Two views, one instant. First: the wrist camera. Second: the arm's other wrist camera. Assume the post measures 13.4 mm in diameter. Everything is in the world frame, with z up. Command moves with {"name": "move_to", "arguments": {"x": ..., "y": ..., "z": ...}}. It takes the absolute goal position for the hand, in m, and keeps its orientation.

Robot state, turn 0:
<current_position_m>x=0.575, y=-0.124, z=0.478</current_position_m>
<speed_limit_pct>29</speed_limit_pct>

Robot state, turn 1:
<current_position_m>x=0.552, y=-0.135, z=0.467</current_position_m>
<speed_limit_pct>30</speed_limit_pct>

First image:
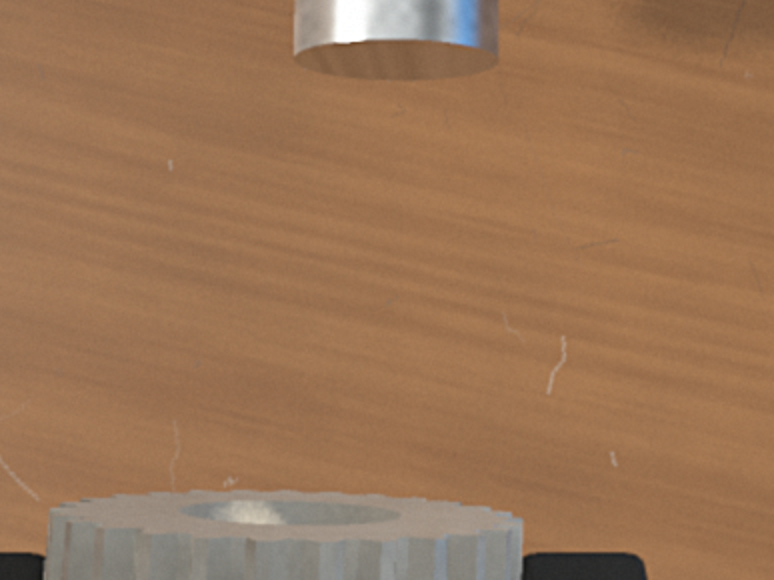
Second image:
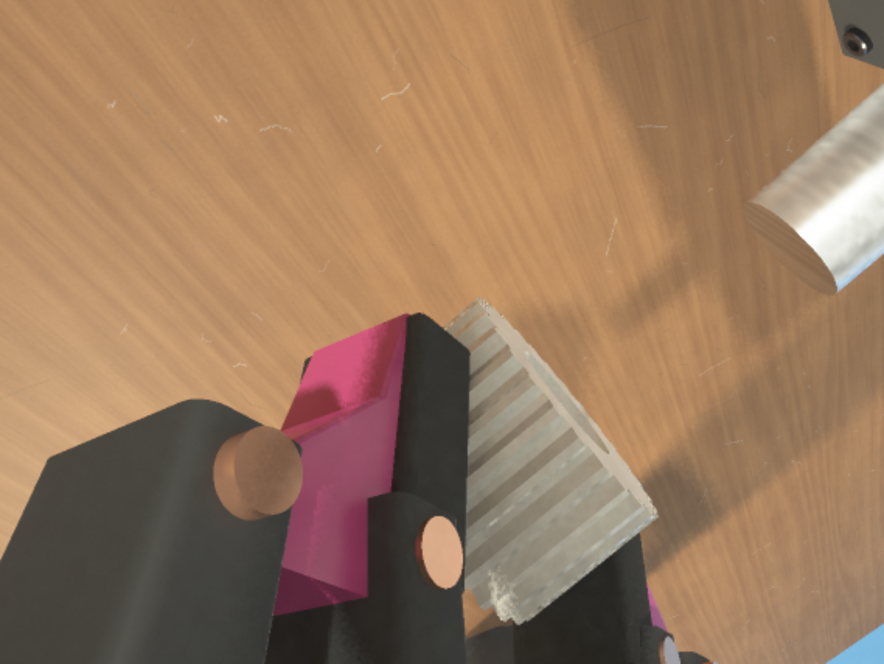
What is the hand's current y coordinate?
-0.135 m
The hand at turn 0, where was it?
x=0.575, y=-0.124, z=0.478
